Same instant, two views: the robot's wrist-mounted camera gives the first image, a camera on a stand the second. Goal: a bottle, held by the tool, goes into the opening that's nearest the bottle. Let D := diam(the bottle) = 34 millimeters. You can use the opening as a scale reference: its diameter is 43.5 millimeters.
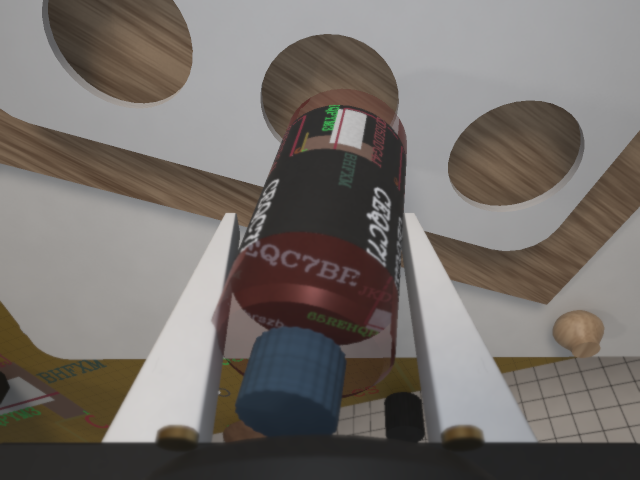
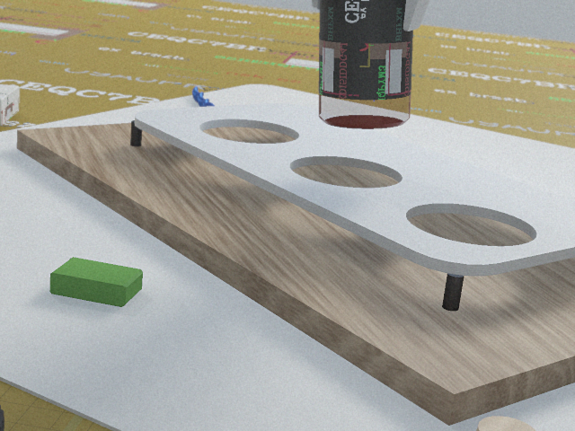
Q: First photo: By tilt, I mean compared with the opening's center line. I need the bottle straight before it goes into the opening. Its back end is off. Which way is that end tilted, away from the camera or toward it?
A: Away from the camera.

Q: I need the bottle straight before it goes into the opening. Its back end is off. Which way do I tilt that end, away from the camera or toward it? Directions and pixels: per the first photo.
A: Toward the camera.

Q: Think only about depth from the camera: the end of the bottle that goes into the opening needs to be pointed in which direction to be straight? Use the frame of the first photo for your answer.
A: Away from the camera

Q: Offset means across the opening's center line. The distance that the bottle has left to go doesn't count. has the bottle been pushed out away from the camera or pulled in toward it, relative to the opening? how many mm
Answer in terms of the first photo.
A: pushed out away from the camera, 1 mm

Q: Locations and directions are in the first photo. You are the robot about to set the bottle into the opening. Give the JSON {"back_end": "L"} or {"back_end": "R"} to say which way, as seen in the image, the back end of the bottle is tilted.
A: {"back_end": "L"}

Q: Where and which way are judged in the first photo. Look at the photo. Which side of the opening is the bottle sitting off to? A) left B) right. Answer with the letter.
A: B

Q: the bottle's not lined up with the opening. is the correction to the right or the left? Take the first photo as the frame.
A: to the left
